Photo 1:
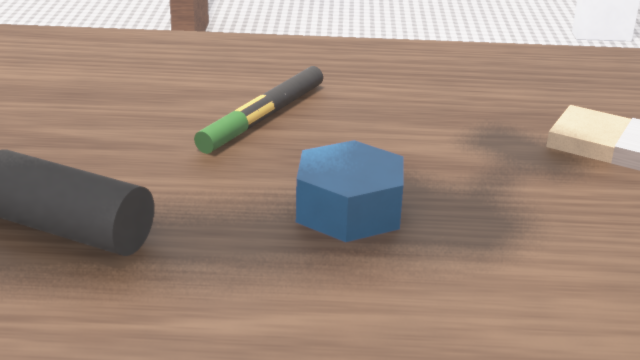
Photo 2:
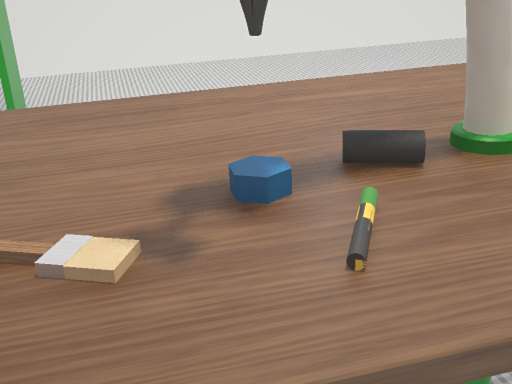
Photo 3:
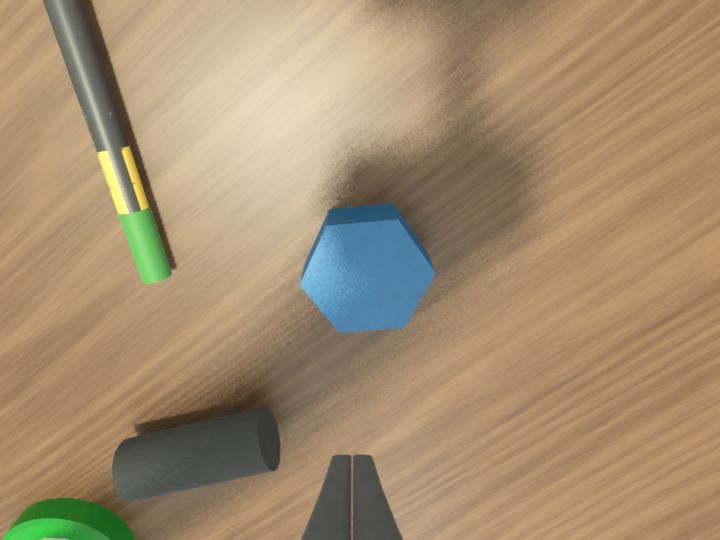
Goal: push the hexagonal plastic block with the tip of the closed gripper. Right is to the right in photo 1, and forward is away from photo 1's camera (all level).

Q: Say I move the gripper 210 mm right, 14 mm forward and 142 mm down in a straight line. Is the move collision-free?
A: Yes.
